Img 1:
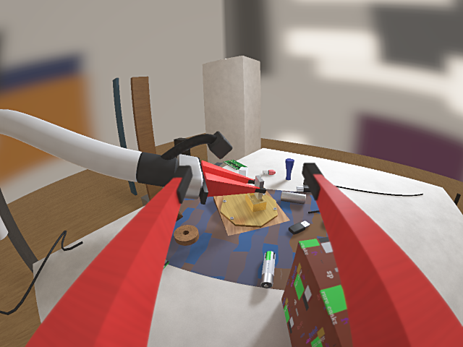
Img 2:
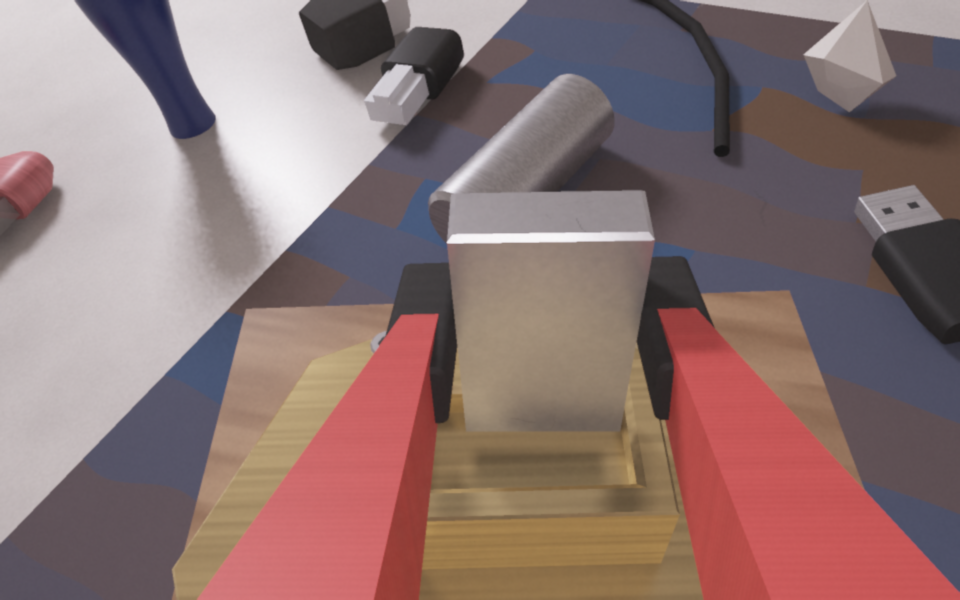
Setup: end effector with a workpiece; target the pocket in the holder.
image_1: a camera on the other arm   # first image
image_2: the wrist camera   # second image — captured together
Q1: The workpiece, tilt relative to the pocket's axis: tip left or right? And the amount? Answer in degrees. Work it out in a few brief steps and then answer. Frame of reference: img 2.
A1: Tip at [541, 410]
30 mm back along its center line: [547, 257]
If it were straight, that would be at [548, 264]
The difference has a component of 0.9 px left
At about 9.09 px/mm, that's 0.9 / 9.09 = 0.1 mm
Its tail end leans asin(0.1 / 30) = 0° that way
=> 0 degrees
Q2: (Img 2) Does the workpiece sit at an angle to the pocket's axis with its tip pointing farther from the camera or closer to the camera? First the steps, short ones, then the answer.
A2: Tip at [541, 410]
30 mm back along its center line: [547, 257]
If it were straight, that would be at [548, 264]
The difference has a component of 7.1 px farther from the camera
At about 6.57 px/mm, that's 7.1 / 6.57 = 1.1 mm
Its tail end leans asin(1.1 / 30) = 2° that way, so its tip points closer to the camera
=> Closer
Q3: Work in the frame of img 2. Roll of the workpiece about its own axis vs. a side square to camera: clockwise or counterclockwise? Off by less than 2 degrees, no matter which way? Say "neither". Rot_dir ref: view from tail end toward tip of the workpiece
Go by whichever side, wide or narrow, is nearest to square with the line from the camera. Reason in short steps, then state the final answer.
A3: Across its tip, its midline runs from [471, 410] to [612, 410]
Square to the camera, that would run from [471, 406] to [612, 413]
So it's rolled about 4° counterclockwise
=> Counterclockwise
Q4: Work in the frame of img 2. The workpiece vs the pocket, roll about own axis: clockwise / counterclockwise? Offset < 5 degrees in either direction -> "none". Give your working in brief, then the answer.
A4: Across its tip, its midline runs from [471, 410] to [612, 410]
Matched to the pocket, that would run from [471, 412] to [612, 408]
So it's rolled about 2° clockwise
=> none
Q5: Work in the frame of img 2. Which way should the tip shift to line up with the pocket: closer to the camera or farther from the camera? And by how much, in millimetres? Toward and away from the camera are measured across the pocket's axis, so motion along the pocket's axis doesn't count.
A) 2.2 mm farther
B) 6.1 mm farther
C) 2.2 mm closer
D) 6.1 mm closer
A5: C
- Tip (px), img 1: [257, 196]
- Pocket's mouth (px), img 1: [255, 196]
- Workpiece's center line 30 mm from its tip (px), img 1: [259, 181]
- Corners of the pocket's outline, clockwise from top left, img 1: [248, 193], [256, 191], [263, 200], [254, 202]
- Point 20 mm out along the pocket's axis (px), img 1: [256, 187]
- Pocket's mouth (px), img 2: [528, 433]
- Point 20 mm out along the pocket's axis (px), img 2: [529, 349]
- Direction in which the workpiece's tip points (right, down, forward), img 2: [0.04, 0.68, 0.74]
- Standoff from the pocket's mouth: 2.8 mm
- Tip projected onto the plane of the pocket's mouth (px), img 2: [541, 420]
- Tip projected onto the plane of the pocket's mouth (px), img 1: [257, 197]
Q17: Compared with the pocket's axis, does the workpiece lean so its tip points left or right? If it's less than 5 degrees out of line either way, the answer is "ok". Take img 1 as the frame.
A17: ok
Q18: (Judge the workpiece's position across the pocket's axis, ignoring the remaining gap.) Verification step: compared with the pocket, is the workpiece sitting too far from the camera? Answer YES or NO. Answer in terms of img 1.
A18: NO
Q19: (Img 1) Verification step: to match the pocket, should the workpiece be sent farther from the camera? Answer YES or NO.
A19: YES
